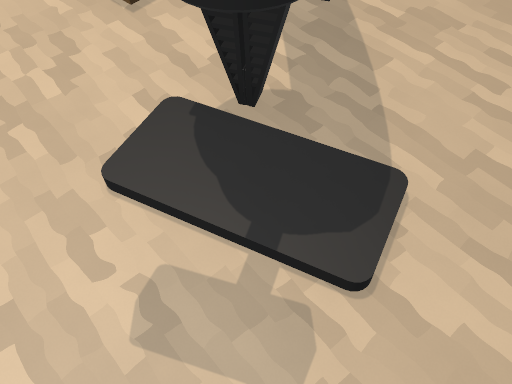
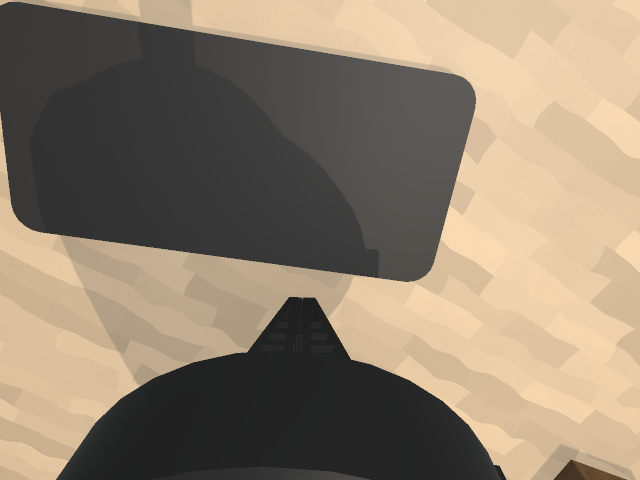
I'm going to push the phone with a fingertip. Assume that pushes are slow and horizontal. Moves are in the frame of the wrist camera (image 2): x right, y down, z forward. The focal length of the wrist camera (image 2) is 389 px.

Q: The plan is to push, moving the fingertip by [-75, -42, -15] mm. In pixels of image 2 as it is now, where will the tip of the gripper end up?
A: [82, 200]

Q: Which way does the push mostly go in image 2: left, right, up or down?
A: left

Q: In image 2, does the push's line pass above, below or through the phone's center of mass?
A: Below it

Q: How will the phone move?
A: It slides, and turns clockwise by about 10° (seen from above).
